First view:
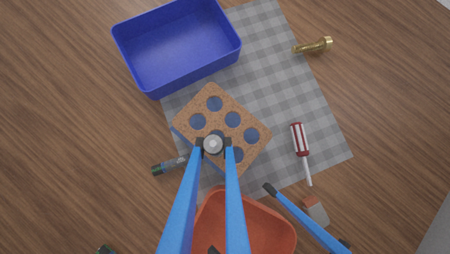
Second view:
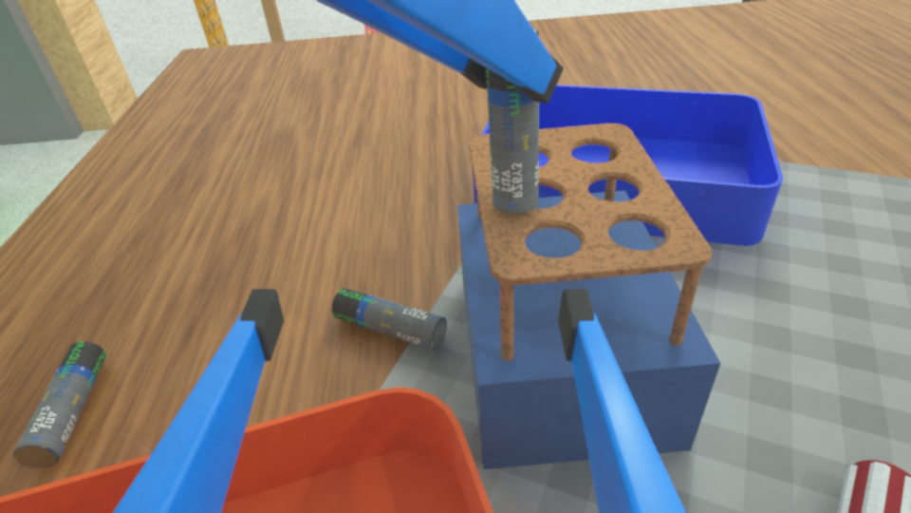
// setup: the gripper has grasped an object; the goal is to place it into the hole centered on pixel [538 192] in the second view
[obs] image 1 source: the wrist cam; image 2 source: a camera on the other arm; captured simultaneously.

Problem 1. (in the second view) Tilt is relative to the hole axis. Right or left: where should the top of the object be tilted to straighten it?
right
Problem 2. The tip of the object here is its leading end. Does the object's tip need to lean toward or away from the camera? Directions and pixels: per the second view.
It needs to lean away from the camera.
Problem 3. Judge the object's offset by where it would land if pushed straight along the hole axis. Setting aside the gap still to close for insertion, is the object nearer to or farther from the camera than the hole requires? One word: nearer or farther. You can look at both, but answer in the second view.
nearer
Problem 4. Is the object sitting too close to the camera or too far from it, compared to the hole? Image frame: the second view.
Too close
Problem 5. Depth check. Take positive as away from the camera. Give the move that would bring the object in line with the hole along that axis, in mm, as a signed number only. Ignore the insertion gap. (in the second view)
+11
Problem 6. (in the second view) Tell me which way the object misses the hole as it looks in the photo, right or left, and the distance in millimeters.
Left, 9 millimeters
